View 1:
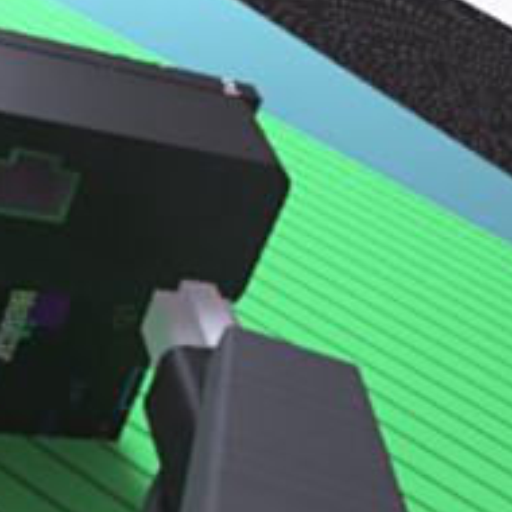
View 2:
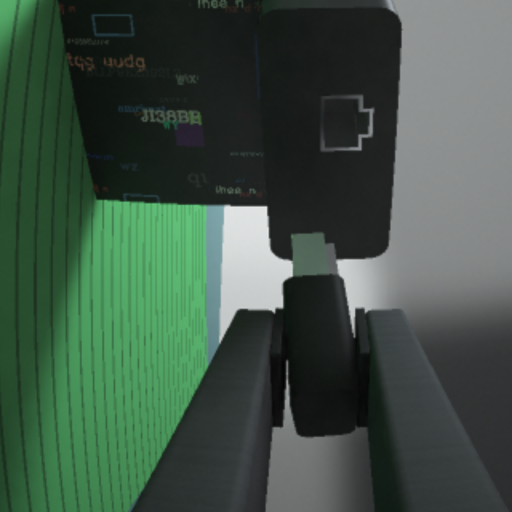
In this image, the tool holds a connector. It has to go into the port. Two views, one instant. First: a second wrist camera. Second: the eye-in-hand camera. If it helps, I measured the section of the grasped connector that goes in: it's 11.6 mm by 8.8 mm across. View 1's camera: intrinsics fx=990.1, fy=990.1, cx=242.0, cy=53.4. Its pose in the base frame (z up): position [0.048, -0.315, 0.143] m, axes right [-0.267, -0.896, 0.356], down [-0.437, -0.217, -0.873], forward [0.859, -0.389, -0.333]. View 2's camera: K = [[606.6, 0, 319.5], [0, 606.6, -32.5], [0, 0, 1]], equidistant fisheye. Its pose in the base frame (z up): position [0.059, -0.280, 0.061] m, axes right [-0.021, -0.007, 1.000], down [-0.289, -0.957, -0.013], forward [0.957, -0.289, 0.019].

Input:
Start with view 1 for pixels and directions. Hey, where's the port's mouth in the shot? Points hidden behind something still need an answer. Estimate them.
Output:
(25, 190)
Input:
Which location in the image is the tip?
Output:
(185, 313)
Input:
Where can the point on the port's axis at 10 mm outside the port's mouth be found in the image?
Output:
(31, 231)
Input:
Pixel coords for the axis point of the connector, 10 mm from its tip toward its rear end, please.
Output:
(203, 358)
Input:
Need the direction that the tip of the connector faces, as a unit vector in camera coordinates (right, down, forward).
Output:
[-0.29, -0.38, 0.88]
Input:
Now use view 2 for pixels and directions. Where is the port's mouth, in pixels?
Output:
(341, 123)
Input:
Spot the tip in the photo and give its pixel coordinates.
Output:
(307, 252)
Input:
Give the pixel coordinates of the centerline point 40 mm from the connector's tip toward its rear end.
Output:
(325, 409)
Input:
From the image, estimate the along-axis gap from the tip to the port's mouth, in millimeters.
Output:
13.3 mm
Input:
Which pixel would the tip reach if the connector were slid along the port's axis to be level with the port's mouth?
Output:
(307, 213)
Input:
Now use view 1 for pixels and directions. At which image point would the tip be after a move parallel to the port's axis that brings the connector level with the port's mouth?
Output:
(166, 256)
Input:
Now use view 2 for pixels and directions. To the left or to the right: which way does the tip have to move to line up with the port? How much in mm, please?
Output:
right, 8.4 mm
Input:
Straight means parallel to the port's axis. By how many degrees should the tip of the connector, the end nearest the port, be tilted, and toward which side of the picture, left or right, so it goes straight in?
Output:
3.8° to the right
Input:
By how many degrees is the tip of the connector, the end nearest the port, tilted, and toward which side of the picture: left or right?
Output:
3.8° to the left
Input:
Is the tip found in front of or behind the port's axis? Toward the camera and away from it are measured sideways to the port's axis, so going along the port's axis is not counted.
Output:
behind
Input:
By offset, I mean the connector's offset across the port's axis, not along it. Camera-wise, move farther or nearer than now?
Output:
Nearer
